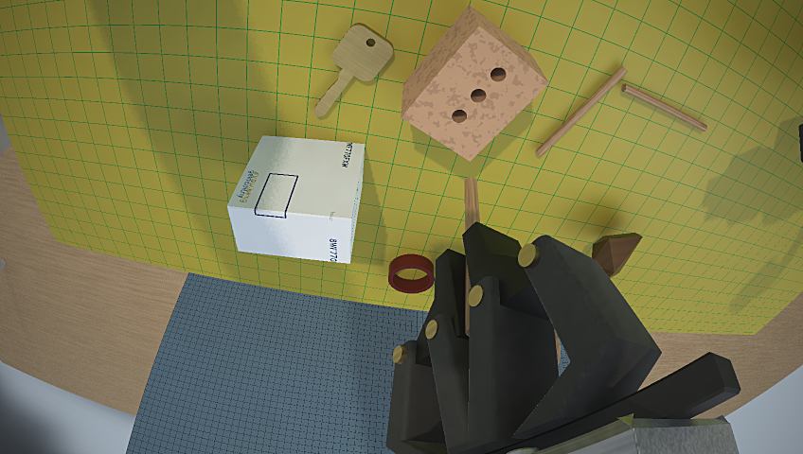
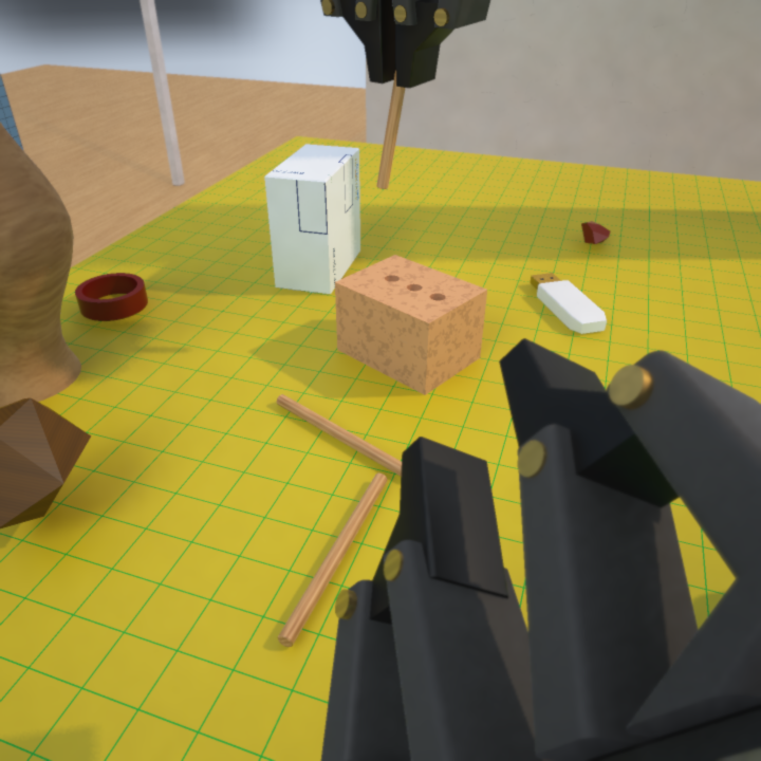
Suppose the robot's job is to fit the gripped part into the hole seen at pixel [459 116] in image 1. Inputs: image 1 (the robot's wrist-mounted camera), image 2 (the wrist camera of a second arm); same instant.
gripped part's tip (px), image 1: [470, 182]
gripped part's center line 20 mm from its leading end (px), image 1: [472, 215]
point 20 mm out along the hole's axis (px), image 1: [463, 143]
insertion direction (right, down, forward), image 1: [0.02, -0.71, 0.70]
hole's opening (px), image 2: [392, 278]
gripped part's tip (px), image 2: [382, 187]
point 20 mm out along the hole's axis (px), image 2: [392, 231]
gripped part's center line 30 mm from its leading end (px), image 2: [396, 102]
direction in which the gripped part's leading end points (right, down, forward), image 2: [-0.17, 0.84, 0.51]
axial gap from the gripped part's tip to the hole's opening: 37.5 mm
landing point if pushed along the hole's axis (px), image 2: [381, 279]
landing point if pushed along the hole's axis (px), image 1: [461, 125]
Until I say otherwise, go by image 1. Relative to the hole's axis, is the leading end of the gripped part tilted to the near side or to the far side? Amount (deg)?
far side, 10°
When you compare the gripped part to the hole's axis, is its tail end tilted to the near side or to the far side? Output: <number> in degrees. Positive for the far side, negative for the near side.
-10
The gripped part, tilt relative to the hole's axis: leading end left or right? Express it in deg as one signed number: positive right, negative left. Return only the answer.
3
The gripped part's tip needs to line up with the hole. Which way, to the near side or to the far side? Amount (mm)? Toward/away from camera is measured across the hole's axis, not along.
near side, 4.3 mm
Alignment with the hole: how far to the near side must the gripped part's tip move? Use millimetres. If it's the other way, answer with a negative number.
4.3
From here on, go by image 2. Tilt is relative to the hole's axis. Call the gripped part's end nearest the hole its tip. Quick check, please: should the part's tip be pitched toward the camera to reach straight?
No
